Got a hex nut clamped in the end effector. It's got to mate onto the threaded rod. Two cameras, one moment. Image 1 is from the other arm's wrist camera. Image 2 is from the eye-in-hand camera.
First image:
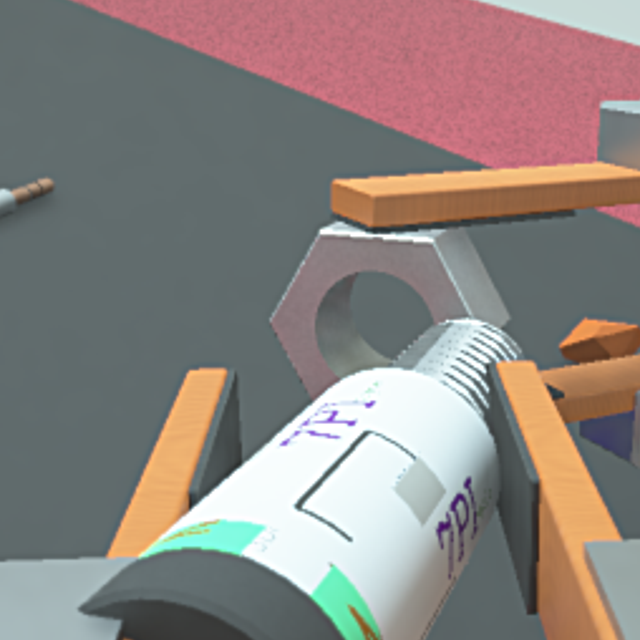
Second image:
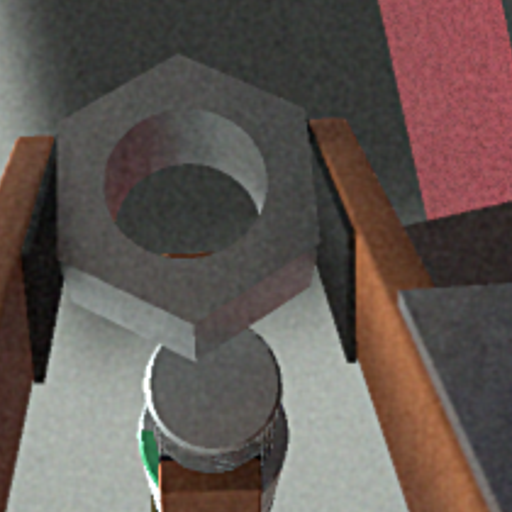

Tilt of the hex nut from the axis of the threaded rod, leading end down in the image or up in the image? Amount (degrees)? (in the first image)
0.0°

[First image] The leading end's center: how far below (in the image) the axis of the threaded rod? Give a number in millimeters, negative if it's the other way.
-2.7

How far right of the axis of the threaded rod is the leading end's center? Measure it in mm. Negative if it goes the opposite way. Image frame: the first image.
-18.4

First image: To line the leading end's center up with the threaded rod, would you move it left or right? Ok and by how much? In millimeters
18.4 mm right
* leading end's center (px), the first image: (374, 333)
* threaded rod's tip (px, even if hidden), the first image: (468, 381)
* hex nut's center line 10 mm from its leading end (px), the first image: (393, 317)
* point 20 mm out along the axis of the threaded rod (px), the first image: (498, 343)
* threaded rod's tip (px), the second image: (213, 382)
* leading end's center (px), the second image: (188, 230)
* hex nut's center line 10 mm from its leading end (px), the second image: (186, 202)
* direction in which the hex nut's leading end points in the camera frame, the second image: [-0.01, 0.46, 0.89]
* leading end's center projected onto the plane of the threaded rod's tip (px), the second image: (189, 259)
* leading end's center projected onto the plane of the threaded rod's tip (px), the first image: (350, 353)

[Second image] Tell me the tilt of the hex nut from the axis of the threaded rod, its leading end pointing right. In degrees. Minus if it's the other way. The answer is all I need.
0.0
